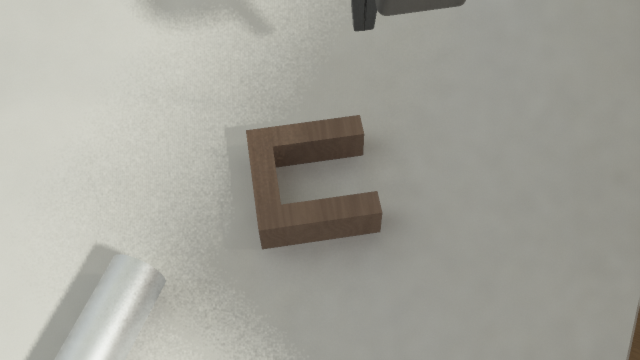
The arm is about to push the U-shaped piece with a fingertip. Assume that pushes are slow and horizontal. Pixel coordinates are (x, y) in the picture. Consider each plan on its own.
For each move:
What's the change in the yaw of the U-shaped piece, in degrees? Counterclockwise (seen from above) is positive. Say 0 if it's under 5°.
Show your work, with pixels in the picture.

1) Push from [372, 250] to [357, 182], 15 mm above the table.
Center of mass: [301, 181]
Looking along the push, its line passes 43 mm right of the center of mass.
Pushing on the right turns it counterclockwise.
Answer: 24

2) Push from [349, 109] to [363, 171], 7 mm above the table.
Center of mass: [301, 181]
Looking along the push, its line passes 51 mm left of the center of mass.
Pushing on the left turns it clockwise.
Answer: -25
